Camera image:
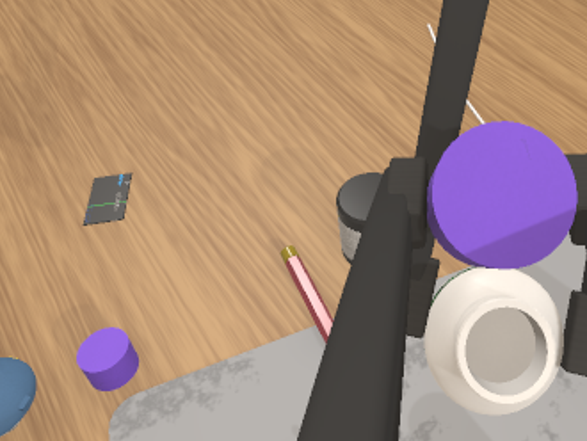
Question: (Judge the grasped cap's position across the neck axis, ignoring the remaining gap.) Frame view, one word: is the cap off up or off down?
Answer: up
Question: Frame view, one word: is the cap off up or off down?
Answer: up
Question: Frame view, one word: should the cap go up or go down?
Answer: down
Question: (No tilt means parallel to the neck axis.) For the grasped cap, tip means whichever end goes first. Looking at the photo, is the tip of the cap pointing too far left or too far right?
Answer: It's pointing too far left.
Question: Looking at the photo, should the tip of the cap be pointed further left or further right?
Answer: It should be pointed further right.
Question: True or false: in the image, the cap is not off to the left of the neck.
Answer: False
